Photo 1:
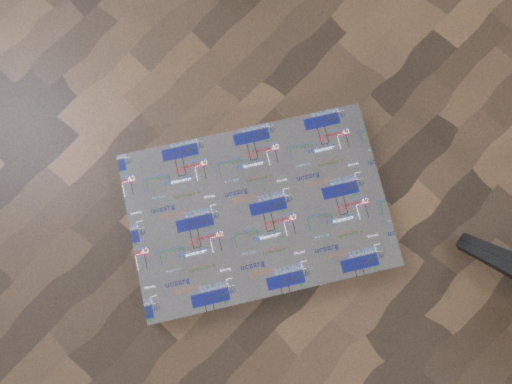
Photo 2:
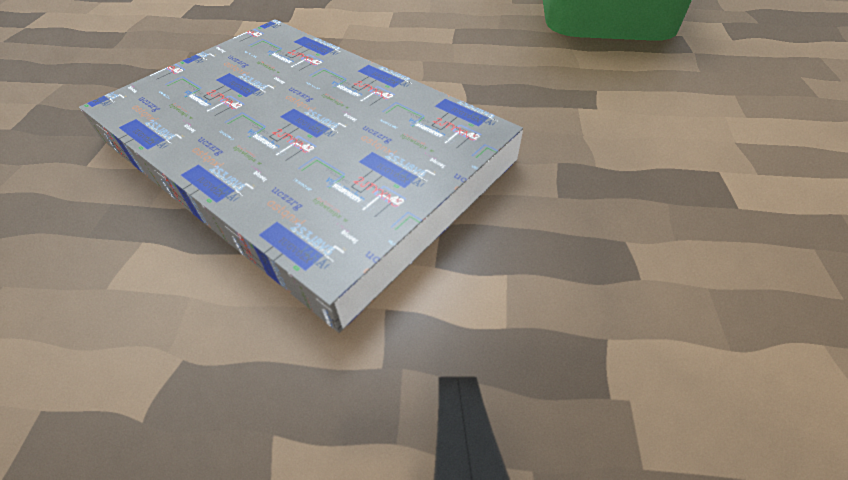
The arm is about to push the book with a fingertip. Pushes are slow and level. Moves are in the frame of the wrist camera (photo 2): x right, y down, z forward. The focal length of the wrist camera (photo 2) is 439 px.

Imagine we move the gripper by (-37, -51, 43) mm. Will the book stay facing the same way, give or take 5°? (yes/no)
yes
